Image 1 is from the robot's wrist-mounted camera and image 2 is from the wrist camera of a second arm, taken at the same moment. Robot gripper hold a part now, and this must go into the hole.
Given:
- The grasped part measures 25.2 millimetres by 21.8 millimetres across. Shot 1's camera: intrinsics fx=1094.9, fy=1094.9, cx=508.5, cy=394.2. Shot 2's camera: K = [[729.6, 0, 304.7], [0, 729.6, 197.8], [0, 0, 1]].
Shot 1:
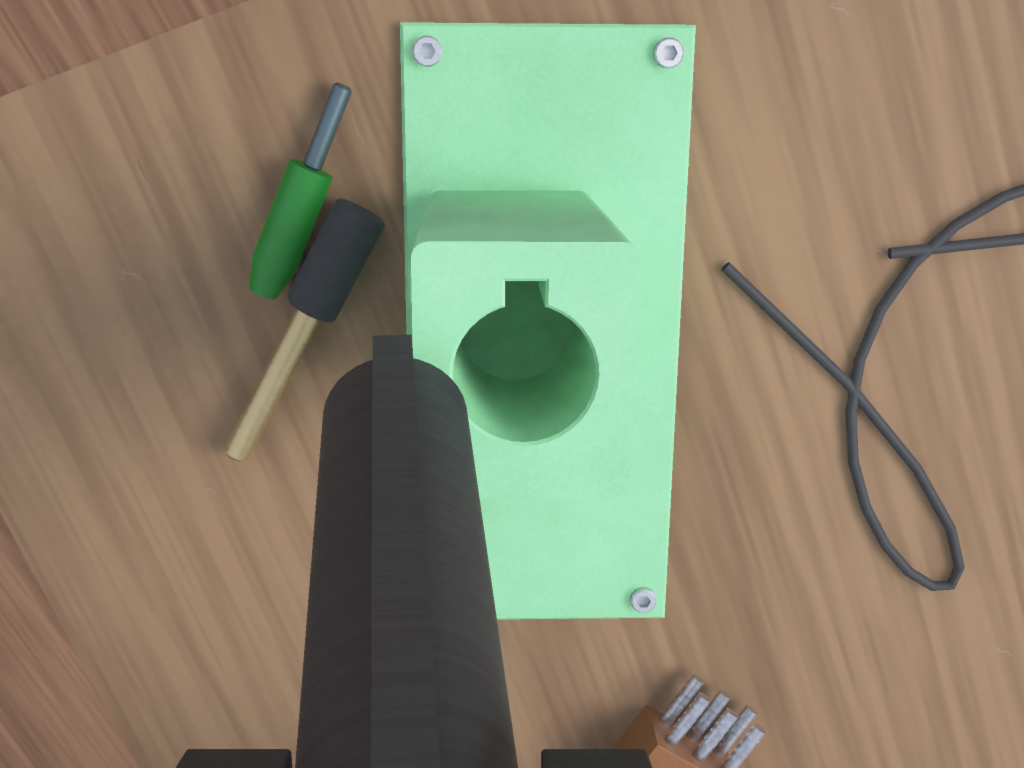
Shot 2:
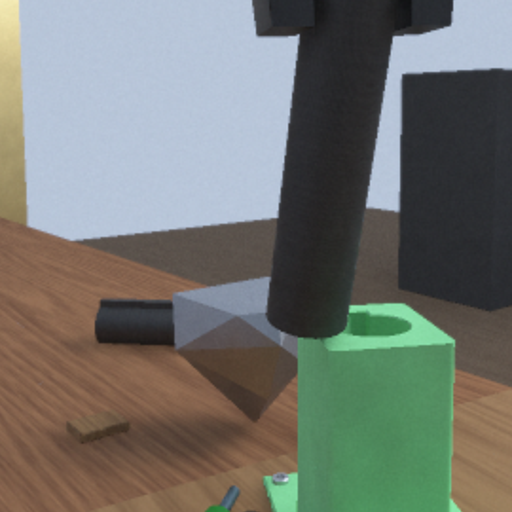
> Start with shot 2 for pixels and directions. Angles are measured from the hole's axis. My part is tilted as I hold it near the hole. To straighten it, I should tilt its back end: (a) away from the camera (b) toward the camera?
a
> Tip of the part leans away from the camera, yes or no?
Yes
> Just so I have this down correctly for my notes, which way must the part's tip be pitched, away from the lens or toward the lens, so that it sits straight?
Toward
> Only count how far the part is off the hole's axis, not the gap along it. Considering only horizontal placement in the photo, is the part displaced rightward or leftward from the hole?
It's displaced leftward.
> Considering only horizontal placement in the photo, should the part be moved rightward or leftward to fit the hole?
It should be moved rightward.
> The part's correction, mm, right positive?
17.4 mm
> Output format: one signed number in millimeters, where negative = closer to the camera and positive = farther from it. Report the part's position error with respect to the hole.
-10.6
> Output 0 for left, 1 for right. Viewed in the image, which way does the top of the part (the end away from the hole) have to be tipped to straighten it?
0
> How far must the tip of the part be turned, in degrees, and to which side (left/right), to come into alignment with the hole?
8 degrees, right
